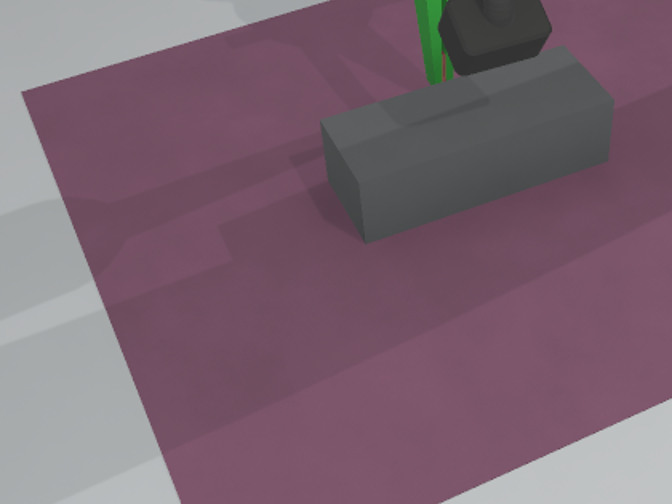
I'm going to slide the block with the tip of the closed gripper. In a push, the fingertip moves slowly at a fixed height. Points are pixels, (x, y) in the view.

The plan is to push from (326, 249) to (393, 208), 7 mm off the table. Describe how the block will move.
It slides along with almost no turn.
